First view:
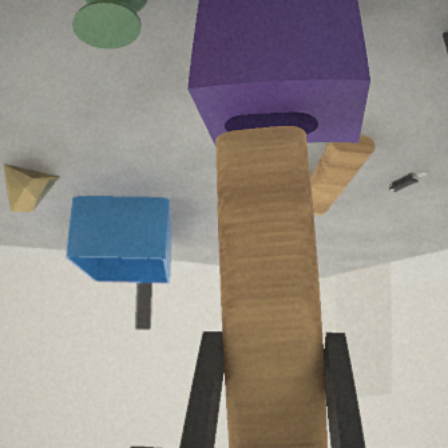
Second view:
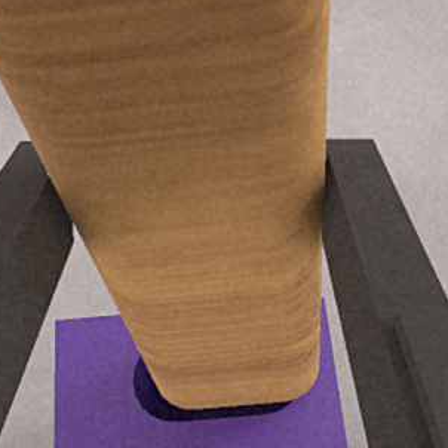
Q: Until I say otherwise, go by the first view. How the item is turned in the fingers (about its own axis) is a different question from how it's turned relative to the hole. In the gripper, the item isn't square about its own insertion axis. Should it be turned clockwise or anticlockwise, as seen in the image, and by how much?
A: clockwise, 4°
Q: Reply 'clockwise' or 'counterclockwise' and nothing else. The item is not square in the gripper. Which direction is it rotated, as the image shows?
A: counterclockwise
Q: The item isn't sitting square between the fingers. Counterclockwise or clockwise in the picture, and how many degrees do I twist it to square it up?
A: Clockwise, 4°
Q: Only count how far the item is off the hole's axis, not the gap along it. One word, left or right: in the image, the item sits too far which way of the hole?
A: left
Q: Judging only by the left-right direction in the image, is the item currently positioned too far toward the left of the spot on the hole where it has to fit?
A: Yes
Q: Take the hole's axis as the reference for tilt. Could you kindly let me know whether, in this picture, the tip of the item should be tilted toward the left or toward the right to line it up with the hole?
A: The tip should be tilted toward the right.
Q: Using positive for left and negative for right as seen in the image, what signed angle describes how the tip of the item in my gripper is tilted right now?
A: 4°
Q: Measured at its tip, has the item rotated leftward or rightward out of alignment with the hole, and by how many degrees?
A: Leftward, 4°
